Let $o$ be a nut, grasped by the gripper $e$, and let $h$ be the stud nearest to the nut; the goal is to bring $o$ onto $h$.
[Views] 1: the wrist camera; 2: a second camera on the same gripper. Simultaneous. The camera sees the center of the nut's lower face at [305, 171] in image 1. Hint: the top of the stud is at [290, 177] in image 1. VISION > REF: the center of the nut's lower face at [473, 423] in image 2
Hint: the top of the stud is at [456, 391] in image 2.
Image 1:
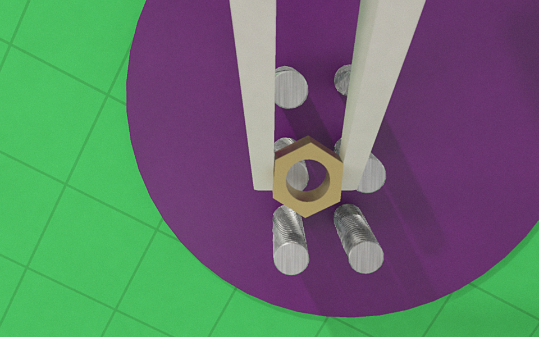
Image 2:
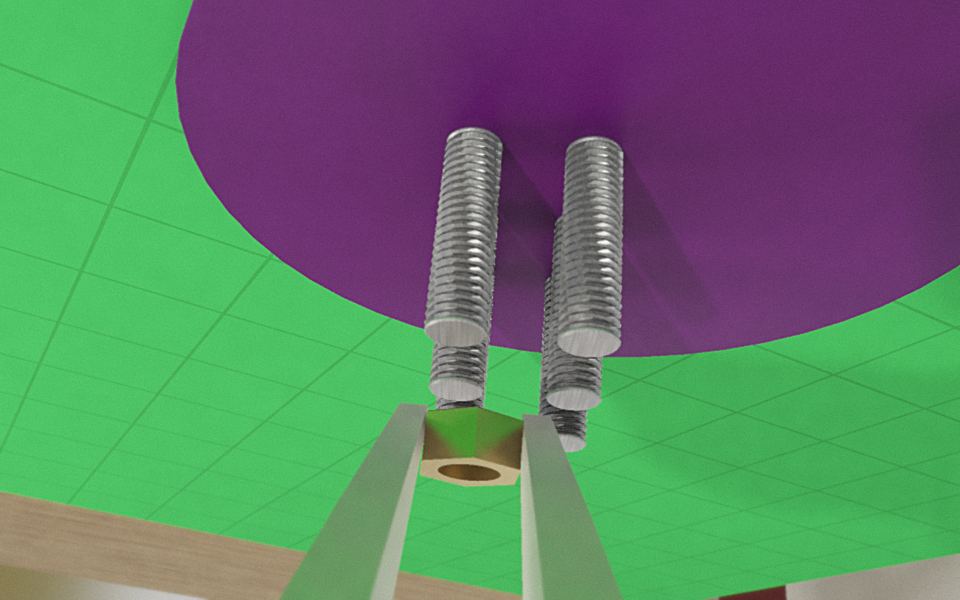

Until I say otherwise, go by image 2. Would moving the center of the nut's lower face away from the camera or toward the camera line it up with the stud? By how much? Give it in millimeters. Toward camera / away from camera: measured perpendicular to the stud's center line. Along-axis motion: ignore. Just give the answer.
away, 4 mm

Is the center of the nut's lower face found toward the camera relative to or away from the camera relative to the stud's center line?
toward

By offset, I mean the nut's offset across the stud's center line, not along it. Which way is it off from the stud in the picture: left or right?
Right

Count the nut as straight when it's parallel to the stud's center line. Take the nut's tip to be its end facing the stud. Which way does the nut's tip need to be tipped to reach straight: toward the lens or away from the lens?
Away from the lens, by 3°.

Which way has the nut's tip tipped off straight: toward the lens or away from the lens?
Toward the lens, by 3°.

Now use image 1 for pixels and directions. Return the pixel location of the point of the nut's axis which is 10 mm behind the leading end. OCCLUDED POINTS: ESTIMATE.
[307, 180]

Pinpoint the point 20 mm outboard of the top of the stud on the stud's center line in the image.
[293, 194]

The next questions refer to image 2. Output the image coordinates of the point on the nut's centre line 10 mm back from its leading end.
[469, 471]

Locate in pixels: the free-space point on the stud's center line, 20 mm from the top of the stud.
[447, 483]

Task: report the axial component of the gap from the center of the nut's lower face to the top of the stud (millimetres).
8 mm

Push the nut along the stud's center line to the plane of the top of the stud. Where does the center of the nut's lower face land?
[476, 385]

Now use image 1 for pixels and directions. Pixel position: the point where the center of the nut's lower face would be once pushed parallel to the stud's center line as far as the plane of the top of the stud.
[303, 165]

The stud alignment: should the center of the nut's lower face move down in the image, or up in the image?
down
